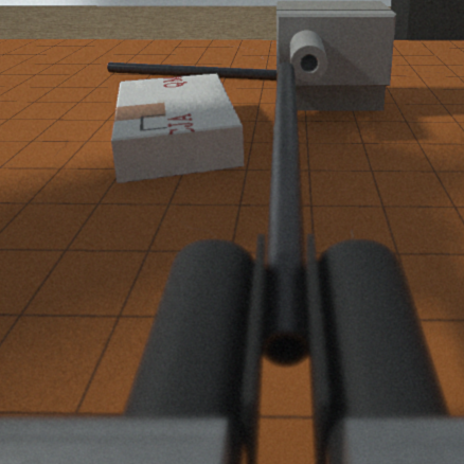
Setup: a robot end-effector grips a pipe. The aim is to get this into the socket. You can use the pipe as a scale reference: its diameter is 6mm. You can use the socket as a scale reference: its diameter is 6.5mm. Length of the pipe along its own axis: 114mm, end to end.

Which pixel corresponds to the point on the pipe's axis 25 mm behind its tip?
(286, 94)
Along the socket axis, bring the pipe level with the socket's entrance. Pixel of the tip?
(286, 63)
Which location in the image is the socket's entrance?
(309, 63)
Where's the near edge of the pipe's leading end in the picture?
(285, 61)
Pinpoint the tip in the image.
(286, 70)
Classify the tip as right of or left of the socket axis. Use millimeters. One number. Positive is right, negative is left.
-8
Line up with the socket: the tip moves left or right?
Right
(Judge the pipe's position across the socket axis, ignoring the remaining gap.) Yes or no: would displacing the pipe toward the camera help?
No
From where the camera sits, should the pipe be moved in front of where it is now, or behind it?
behind
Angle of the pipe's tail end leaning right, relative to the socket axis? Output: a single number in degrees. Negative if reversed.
0.0
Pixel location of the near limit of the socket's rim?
(308, 55)
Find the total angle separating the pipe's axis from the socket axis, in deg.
0.0
